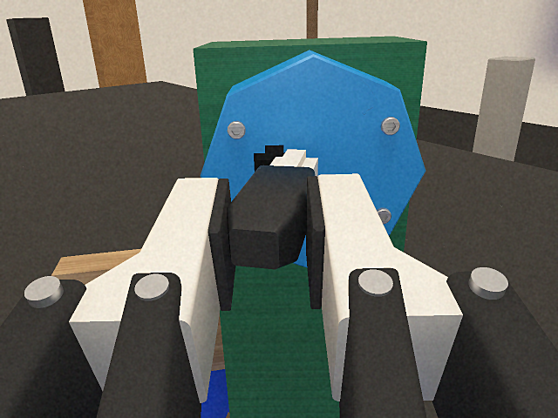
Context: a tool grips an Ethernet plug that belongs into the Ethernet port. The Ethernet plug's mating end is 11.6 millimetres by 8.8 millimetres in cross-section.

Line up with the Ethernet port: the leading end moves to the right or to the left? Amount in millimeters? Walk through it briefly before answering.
Leading end at (297, 168), Ethernet port at (274, 164)
Gap along the axis ≈ 4.9 mm
Pushed straight in, it lands at (296, 162)
Its miss has a component of 21.7 px to the right
Scale that way ≈ 3.49 px/mm
Offset = 21.7 / 3.49 = 6.2 mm
Answer: Left, 6.2 mm
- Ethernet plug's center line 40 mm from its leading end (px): (261, 236)
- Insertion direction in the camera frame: [0.01, -0.41, 0.91]
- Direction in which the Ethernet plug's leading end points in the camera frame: [0.22, -0.41, 0.89]
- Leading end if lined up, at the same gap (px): (274, 170)
